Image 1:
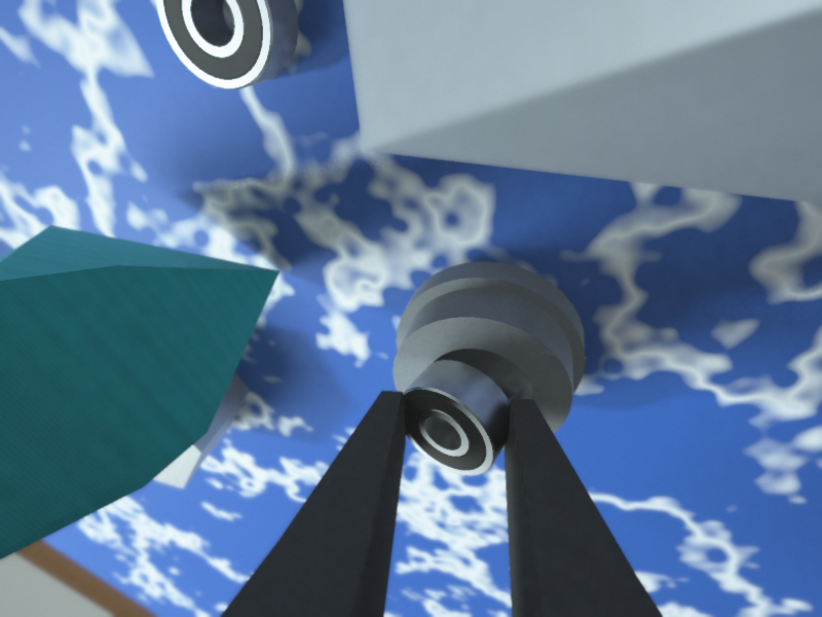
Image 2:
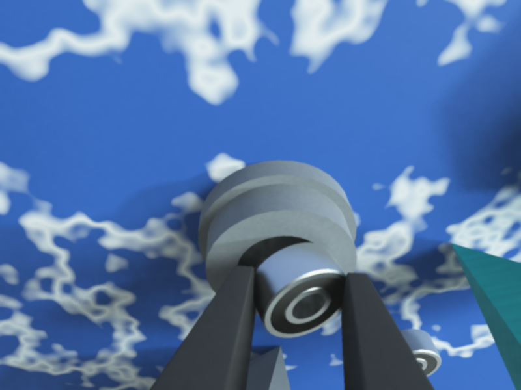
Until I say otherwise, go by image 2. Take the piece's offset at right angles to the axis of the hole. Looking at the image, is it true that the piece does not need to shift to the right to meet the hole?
Yes

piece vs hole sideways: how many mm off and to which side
1.8 mm, right

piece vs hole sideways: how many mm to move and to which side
1.8 mm, left

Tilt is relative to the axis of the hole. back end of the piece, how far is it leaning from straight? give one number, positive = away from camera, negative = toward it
+3°

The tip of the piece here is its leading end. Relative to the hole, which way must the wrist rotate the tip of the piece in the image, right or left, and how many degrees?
Right, 17 degrees
